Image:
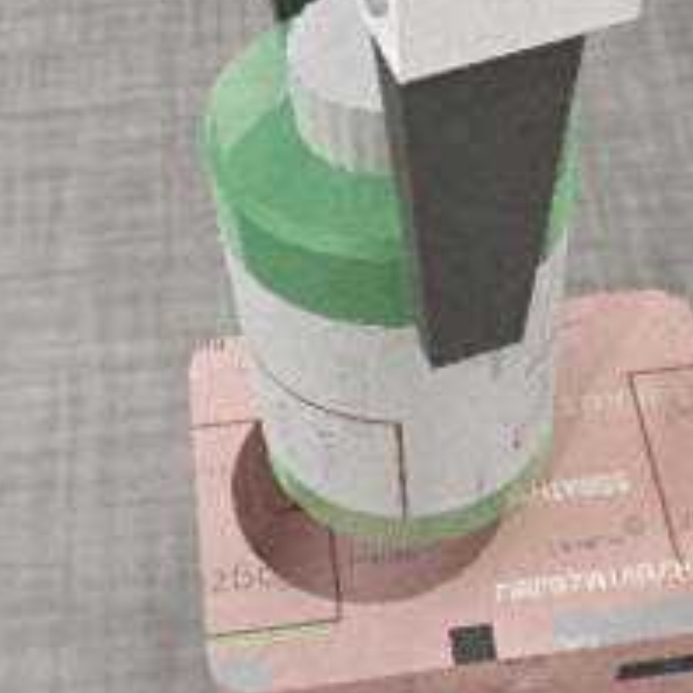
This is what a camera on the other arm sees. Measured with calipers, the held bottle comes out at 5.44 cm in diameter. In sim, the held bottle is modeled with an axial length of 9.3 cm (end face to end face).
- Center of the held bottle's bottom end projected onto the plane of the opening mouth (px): [410, 468]
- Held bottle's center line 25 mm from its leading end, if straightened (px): [406, 349]
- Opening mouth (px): [370, 479]
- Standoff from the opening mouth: 14.6 mm
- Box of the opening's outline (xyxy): [231, 367, 509, 604]
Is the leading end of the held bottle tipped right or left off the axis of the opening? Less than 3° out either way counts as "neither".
neither
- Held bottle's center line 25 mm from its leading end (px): [404, 347]
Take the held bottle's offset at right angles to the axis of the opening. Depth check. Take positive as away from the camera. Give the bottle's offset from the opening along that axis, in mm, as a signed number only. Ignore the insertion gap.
+2.1
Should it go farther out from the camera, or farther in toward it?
Farther in toward the camera, 2.1 mm.
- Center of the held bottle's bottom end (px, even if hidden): [409, 428]
